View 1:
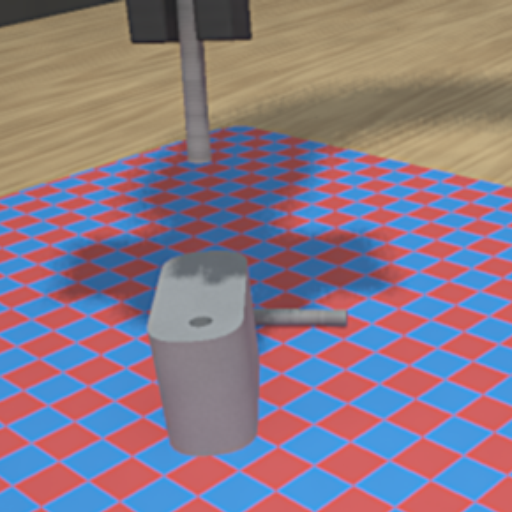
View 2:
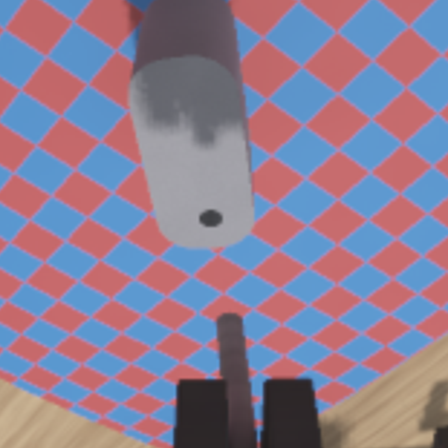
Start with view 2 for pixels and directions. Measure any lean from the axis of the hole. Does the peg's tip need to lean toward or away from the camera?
It needs to lean toward the camera.

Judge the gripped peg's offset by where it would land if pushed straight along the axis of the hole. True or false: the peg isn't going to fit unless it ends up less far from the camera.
False

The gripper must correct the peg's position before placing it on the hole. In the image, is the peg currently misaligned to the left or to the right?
To the right

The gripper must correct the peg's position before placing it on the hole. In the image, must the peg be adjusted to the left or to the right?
To the left

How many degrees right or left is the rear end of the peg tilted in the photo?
4° right.

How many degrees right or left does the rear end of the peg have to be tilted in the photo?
4° left.
